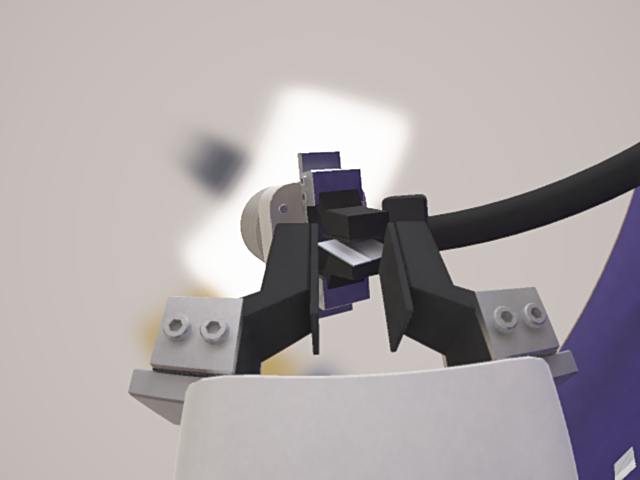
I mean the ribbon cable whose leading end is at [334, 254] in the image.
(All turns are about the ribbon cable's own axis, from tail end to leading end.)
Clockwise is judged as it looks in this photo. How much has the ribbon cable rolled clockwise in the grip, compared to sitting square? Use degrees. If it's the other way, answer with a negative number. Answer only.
+18
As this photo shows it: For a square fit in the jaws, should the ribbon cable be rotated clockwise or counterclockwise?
counterclockwise
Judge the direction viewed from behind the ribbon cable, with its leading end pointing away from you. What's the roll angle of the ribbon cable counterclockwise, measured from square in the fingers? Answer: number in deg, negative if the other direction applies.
+18
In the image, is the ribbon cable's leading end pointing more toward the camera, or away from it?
toward
